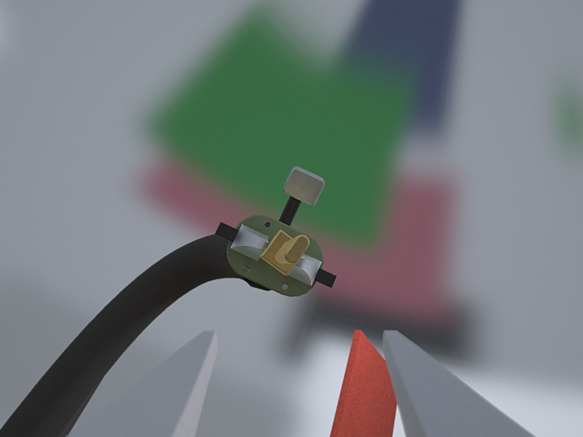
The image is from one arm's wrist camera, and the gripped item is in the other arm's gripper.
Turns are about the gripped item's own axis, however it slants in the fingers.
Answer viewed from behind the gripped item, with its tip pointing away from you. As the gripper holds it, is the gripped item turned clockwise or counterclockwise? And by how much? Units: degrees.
Counterclockwise, 11 degrees

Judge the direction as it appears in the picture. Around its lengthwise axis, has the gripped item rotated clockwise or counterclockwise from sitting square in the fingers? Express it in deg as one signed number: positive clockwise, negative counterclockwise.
+11

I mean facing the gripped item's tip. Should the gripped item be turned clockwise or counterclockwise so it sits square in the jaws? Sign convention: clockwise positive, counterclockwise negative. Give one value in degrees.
-11
